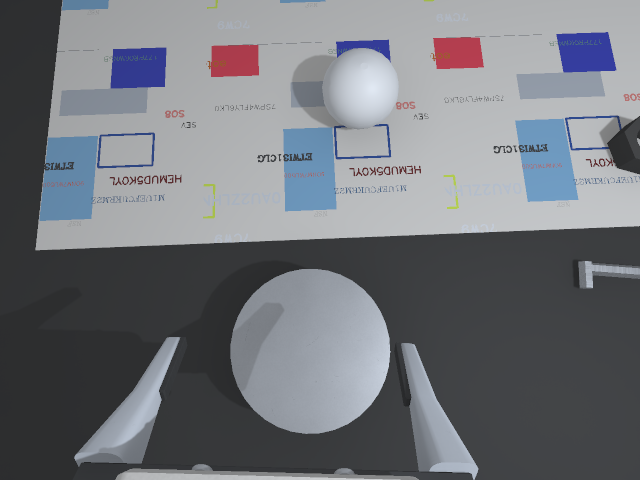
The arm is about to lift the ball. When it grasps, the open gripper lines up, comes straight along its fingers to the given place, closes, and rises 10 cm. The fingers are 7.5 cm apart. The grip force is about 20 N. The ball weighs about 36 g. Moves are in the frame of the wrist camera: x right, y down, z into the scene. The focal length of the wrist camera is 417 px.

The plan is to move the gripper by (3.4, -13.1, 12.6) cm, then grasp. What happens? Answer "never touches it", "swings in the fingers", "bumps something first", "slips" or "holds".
holds

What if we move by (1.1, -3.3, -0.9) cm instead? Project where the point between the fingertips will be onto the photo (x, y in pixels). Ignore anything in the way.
(322, 251)

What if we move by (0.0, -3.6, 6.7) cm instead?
(299, 242)

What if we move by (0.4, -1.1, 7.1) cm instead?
(306, 290)
